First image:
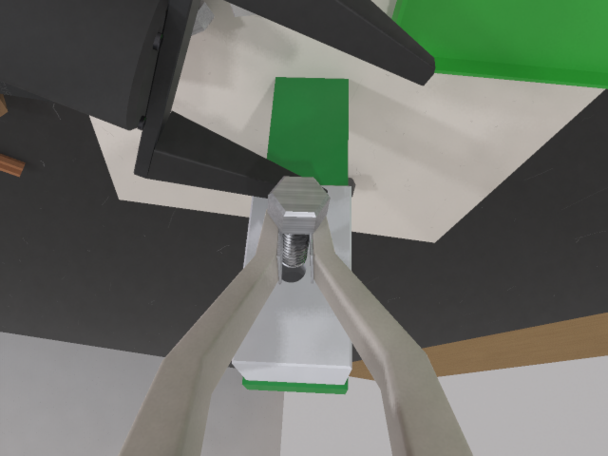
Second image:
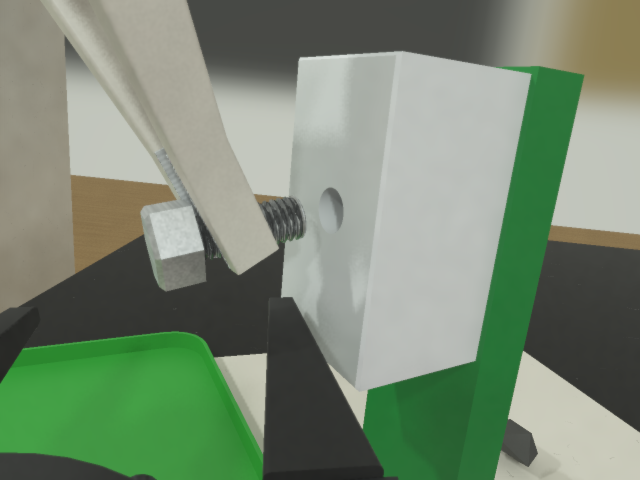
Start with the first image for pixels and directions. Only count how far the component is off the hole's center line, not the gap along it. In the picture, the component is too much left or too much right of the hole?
Too much right

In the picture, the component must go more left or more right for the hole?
More left

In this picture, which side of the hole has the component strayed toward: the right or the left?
It has strayed toward the right.

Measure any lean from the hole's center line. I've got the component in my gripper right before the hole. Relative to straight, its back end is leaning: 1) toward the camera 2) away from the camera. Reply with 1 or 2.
2

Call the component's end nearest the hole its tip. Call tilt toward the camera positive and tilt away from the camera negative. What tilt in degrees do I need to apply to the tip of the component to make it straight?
-10.1°

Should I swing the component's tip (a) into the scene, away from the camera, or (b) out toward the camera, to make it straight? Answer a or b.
a

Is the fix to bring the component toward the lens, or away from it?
Toward the lens, 1.4 mm.

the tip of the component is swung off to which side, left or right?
left

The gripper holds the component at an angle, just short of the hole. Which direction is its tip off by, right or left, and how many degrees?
Left, 6.6 degrees
